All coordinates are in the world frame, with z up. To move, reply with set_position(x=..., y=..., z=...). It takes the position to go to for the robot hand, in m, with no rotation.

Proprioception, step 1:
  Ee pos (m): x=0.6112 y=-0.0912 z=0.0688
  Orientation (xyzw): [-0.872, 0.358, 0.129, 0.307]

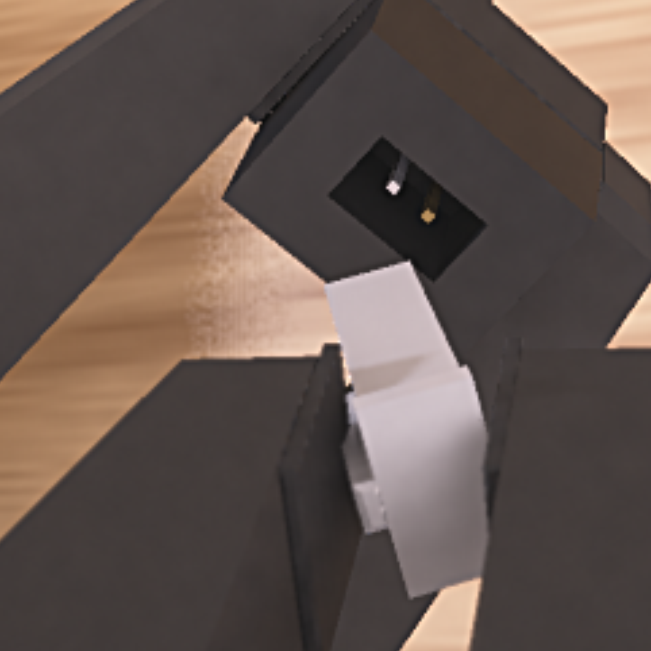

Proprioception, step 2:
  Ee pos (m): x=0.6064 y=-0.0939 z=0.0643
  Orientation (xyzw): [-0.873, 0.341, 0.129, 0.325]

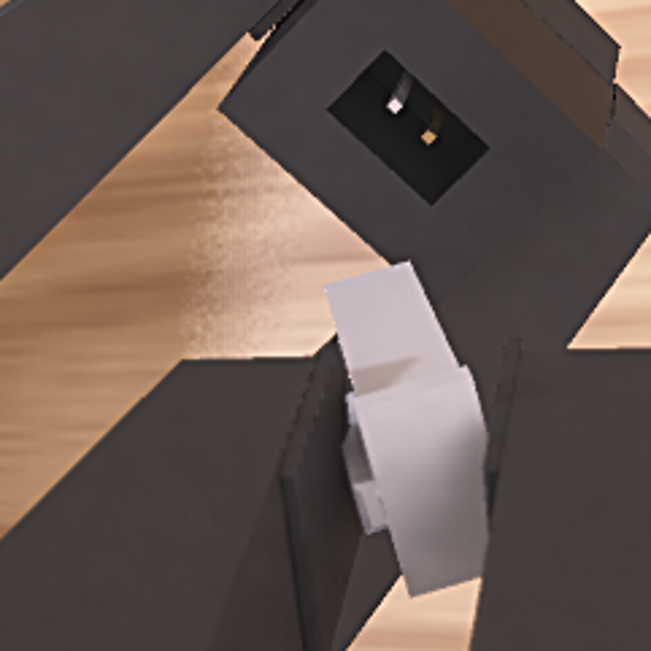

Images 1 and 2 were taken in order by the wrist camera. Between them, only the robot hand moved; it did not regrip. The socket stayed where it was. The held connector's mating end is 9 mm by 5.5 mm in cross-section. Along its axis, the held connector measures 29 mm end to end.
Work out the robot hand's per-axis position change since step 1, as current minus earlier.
x=-0.0048 y=-0.0027 z=-0.0045

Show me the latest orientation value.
[-0.873, 0.341, 0.129, 0.325]
